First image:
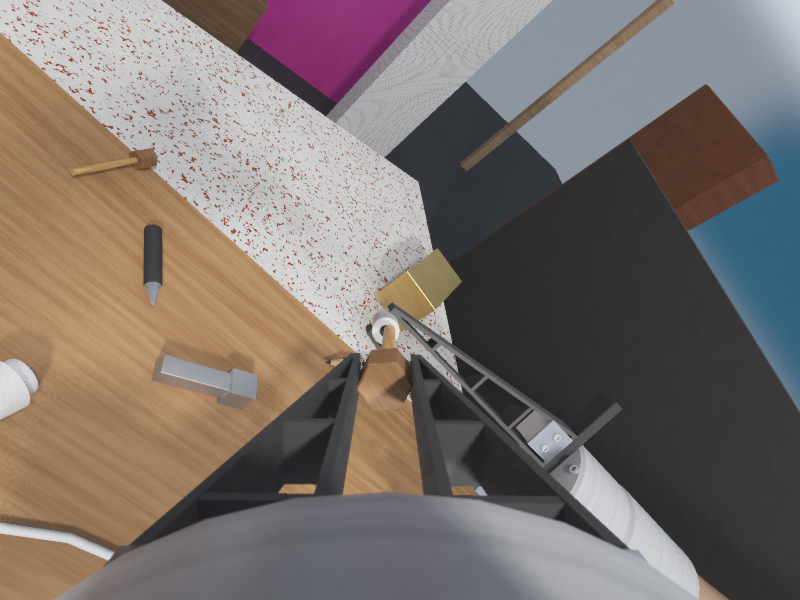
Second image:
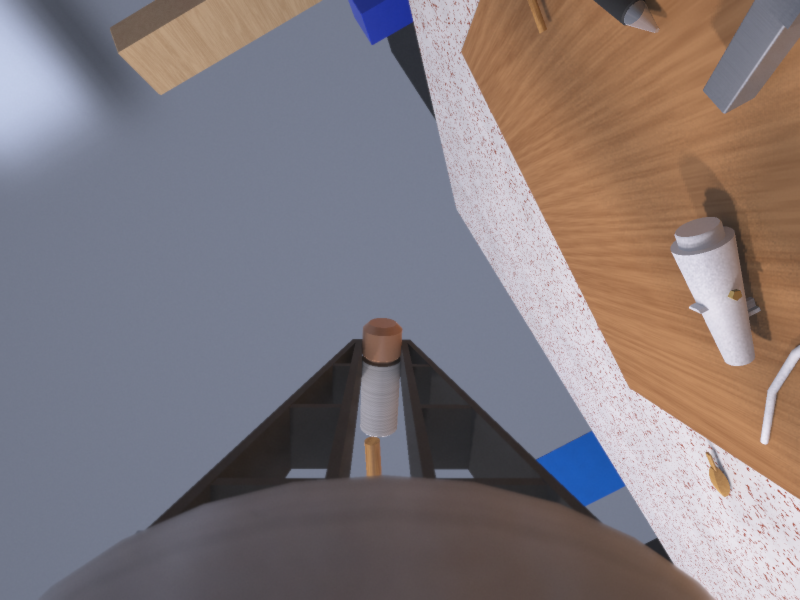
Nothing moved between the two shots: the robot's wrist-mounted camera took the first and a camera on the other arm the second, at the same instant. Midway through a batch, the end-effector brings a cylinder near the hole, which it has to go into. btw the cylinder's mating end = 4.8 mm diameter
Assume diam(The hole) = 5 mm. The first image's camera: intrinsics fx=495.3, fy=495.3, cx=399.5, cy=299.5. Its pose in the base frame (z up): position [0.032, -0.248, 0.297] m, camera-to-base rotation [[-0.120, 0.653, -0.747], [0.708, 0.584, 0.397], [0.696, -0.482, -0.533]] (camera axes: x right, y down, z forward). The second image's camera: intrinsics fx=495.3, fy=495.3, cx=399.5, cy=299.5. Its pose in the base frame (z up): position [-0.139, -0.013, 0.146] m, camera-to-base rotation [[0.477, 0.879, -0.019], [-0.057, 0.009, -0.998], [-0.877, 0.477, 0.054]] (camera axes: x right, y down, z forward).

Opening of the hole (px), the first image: (385, 331)
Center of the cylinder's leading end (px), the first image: (389, 330)
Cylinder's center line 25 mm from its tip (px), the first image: (388, 346)
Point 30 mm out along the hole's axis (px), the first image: (386, 344)
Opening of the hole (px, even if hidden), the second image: (378, 427)
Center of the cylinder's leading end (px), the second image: (372, 440)
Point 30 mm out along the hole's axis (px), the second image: (375, 506)
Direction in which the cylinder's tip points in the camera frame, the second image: [-0.03, -0.95, -0.30]
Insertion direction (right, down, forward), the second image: [0.05, -0.95, -0.32]
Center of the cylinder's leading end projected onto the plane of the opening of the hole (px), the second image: (372, 427)
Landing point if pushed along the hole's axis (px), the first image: (389, 328)
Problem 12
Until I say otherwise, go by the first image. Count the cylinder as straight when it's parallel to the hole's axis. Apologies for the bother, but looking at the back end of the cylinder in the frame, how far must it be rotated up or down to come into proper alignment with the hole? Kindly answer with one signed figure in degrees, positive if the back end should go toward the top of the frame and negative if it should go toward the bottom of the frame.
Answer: +4°
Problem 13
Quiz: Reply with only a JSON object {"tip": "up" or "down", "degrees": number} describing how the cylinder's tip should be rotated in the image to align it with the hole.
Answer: {"tip": "down", "degrees": 4}
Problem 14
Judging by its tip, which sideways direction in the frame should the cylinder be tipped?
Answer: Left
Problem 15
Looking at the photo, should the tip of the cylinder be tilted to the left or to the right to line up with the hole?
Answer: To the left.
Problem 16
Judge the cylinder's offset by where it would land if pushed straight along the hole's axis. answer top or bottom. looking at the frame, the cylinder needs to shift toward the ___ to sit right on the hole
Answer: bottom
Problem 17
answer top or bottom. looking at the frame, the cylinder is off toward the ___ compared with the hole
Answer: top
